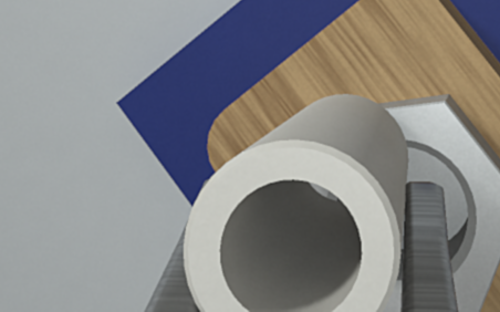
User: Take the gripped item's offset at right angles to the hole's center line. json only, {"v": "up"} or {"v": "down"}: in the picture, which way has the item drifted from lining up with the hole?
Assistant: {"v": "up"}
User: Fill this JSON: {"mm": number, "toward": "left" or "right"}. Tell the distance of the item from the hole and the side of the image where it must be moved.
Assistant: {"mm": 11.3, "toward": "right"}
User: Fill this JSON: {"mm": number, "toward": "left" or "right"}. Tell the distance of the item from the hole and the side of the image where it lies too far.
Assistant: {"mm": 11.3, "toward": "left"}
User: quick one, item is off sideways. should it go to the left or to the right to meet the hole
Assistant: to the right
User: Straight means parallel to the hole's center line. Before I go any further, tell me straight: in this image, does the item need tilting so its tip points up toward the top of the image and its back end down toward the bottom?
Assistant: Yes
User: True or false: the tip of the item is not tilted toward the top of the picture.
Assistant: True
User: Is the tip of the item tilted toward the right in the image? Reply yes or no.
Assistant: no
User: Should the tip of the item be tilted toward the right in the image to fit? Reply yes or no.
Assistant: yes
